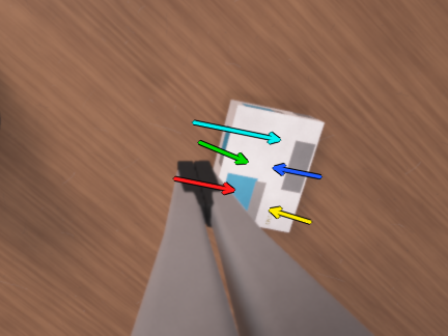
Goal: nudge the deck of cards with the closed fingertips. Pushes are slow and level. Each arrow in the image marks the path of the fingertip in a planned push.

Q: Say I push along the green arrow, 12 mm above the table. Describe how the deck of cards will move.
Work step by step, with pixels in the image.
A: The push goes from (199, 142) to (245, 161).
In the image, it goes mostly right.
The center of mass is at (259, 165).
The push's line passes through the center of mass.
Pushing right, through the center of mass, slides it with almost no turn.
Answer: It slides along with almost no turn.
